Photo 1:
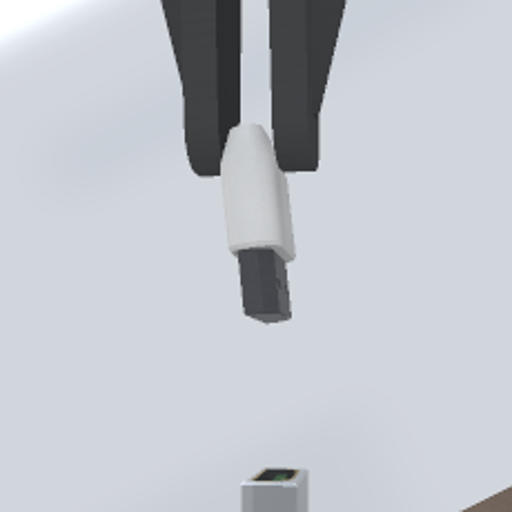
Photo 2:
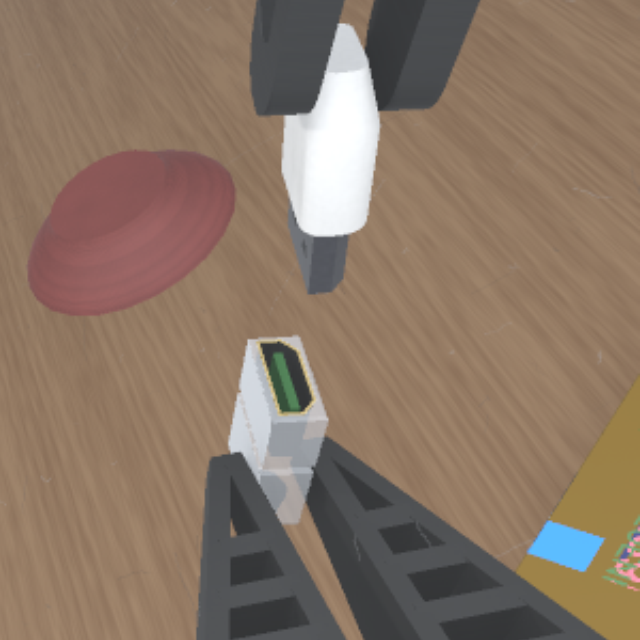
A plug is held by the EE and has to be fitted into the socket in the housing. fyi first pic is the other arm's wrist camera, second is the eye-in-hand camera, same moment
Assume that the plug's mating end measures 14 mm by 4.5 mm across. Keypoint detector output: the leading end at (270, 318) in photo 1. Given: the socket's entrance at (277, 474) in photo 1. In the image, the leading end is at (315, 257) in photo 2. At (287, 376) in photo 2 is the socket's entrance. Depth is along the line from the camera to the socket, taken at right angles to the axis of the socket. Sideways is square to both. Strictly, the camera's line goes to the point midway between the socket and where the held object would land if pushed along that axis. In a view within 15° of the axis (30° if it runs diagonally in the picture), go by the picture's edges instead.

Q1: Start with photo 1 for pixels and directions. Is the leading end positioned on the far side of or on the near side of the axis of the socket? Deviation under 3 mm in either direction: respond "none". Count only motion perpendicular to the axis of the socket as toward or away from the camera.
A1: none
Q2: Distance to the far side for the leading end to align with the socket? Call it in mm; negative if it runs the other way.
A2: 2.1
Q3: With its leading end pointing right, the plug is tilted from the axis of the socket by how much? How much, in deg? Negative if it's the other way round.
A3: 6
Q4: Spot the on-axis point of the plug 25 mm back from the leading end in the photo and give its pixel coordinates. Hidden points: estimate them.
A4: (252, 152)
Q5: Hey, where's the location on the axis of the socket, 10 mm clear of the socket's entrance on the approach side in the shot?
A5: (278, 406)
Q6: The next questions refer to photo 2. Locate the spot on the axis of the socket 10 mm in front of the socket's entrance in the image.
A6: (299, 322)
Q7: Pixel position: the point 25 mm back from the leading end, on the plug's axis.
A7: (335, 70)
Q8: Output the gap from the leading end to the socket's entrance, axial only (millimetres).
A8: 22.6 mm
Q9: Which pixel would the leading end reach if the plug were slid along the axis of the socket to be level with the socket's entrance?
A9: (285, 387)
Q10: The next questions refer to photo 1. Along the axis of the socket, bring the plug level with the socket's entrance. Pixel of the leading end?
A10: (270, 476)
